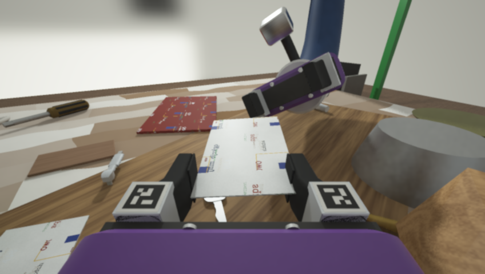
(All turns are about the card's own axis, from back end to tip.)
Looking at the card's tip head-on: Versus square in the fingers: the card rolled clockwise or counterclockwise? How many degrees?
clockwise, 5 deg
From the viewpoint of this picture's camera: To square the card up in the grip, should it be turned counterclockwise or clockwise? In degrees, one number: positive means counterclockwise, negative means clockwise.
-5
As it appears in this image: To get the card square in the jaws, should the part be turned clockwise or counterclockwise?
clockwise
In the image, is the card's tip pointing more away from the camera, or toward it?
away
